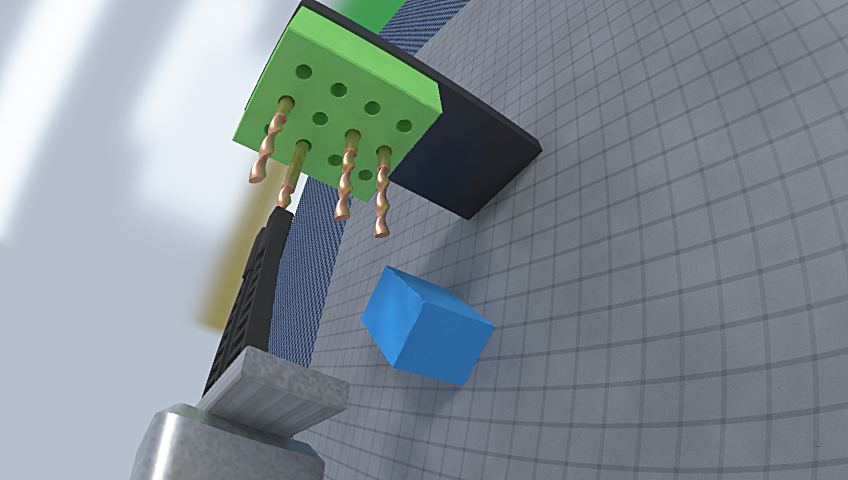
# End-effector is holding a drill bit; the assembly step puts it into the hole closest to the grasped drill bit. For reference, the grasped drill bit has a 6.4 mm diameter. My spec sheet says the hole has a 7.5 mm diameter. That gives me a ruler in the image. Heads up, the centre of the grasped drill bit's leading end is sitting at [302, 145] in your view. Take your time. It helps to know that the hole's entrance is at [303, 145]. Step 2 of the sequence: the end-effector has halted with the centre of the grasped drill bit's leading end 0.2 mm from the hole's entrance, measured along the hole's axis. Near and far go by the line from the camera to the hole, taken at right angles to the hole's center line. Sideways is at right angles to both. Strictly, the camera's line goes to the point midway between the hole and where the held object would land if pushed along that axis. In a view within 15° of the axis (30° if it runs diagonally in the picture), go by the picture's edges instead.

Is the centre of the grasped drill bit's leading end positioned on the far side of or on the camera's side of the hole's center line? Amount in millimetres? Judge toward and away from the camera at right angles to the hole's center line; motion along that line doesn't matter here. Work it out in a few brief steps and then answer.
Leading end at [302, 145], hole at [303, 145]
Gap along the axis ≈ 0.2 mm
Pushed straight in, it lands at [302, 145]
Its miss has a component of 0.1 px towards the camera
Scale that way ≈ 1.61 px/mm
Offset = 0.1 / 1.61 = 0.1 mm
Answer: Camera's side, 0.1 mm

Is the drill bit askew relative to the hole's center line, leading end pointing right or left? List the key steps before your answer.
Leading end at [302, 145]
30 mm back along its center line: [289, 183]
If it were straight, that would be at [292, 184]
The difference has a component of 2.4 px left
At about 2.2 px/mm, that's 2.4 / 2.2 = 1.1 mm
Its rear end leans asin(1.1 / 30) = 2° that way, so its leading end points right
Answer: Right

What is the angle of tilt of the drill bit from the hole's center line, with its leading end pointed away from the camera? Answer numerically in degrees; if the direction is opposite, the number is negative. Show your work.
Leading end at [302, 145]
30 mm back along its center line: [289, 183]
If it were straight, that would be at [292, 184]
The difference has a component of 0.0 px towards the camera
At about 1.68 px/mm, that's 0.0 / 1.68 = 0.0 mm
Its rear end leans asin(0.0 / 30) = 0° that way
Answer: 0
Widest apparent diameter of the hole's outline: 15 px
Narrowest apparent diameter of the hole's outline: 12 px
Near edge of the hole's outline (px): [305, 140]
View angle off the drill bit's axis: 36°
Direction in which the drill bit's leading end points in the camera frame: [-0.02, -0.73, 0.69]
